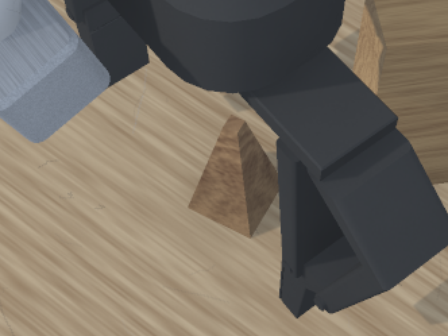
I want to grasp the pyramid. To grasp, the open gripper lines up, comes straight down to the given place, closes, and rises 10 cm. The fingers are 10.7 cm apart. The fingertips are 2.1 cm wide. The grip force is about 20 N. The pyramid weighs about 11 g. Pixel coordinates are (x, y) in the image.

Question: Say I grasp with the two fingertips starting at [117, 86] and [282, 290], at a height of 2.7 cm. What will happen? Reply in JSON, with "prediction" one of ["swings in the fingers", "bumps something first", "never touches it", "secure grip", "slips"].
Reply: {"prediction": "slips"}
